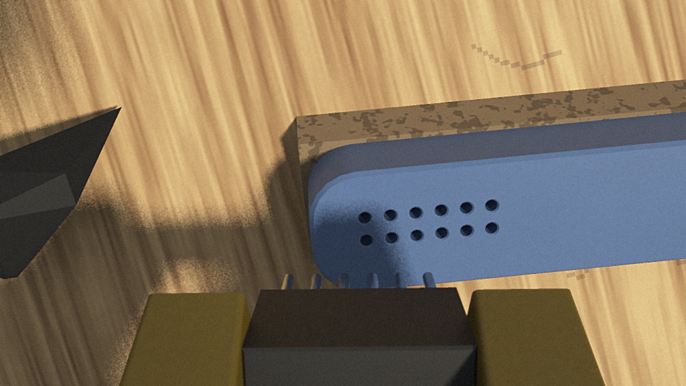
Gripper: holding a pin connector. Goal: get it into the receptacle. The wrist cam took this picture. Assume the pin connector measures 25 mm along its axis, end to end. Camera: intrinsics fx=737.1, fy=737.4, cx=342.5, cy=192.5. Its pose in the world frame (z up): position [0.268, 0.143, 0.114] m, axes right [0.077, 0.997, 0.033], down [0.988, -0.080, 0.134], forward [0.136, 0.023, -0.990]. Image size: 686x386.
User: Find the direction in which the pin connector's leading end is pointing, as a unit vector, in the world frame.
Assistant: [-0.10, 0.06, -0.99]

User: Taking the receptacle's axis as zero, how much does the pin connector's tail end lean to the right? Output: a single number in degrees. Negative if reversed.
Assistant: -2

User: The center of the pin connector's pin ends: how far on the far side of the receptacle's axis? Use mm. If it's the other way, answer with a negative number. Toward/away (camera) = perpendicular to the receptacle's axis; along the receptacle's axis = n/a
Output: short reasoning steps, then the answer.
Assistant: Leading end at (358, 291), receptacle at (428, 223)
Gap along the axis ≈ 10.6 mm
Pushed straight in, it lands at (352, 250)
Its miss has a component of 8.0 px further from the camera
Scale that way ≈ 6.37 px/mm
Offset = 8.0 / 6.37 = 1.3 mm
Answer: 1.3

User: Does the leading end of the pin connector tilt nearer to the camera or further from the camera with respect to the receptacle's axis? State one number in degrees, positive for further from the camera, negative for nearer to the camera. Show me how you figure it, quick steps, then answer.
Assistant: If it were straight, the pin connector would be seen about 32° from end-on
It's seen about 21° from end-on
Its tail end leans 32 - 21 = 11° nearer to the camera, so its leading end points further from the camera
Answer: 11

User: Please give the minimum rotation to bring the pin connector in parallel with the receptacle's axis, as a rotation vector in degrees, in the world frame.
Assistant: [-3, 10, 1]

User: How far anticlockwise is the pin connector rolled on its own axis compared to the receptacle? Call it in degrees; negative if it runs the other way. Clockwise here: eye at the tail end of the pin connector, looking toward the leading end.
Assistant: -4

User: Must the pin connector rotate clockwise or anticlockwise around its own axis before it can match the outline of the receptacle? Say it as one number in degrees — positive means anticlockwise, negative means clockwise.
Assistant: 4

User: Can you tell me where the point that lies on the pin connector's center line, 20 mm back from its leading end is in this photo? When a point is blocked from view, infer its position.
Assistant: (359, 364)

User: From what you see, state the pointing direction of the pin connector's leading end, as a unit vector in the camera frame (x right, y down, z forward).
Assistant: [0.01, -0.24, 0.97]

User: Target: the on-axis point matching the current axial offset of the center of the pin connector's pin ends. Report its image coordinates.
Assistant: (442, 261)
